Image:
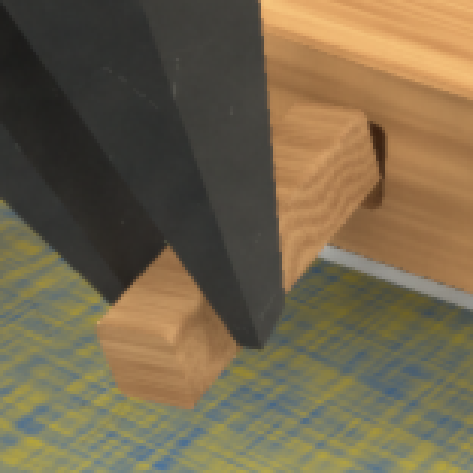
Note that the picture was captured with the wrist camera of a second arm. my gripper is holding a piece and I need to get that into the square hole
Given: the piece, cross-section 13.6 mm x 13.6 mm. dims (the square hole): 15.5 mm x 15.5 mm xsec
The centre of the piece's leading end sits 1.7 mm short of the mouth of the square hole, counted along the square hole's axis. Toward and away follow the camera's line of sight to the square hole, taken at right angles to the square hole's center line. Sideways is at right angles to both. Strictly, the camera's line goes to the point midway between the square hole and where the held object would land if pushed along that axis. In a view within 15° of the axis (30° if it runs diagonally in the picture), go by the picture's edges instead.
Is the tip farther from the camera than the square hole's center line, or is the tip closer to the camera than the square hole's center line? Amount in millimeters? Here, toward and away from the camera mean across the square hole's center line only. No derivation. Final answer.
2.4 mm closer

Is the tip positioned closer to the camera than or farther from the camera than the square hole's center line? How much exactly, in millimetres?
2.4 mm closer

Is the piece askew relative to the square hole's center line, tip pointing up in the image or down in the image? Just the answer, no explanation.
Up

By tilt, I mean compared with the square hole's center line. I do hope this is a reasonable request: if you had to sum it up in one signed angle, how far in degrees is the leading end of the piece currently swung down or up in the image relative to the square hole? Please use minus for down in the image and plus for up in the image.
+7°

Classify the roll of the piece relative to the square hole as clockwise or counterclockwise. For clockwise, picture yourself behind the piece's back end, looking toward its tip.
Counterclockwise

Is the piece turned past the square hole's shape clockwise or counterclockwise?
counterclockwise

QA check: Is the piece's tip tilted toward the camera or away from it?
The tip is tilted 9° toward the camera.

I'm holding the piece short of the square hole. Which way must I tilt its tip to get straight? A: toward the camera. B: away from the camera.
B

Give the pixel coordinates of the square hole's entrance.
(342, 157)

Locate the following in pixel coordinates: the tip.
(337, 142)

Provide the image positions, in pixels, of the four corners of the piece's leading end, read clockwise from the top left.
(292, 100), (364, 109), (382, 183), (311, 172)

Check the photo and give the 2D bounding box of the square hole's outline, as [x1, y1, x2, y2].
[299, 99, 388, 214]

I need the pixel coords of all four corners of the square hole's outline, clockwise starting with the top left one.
(303, 99), (388, 127), (381, 214), (299, 186)

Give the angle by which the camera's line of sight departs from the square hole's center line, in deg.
37

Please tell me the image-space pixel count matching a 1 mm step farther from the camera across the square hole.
4.9

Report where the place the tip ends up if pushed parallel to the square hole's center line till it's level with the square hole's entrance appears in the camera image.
(342, 138)

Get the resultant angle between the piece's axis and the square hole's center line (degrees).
11
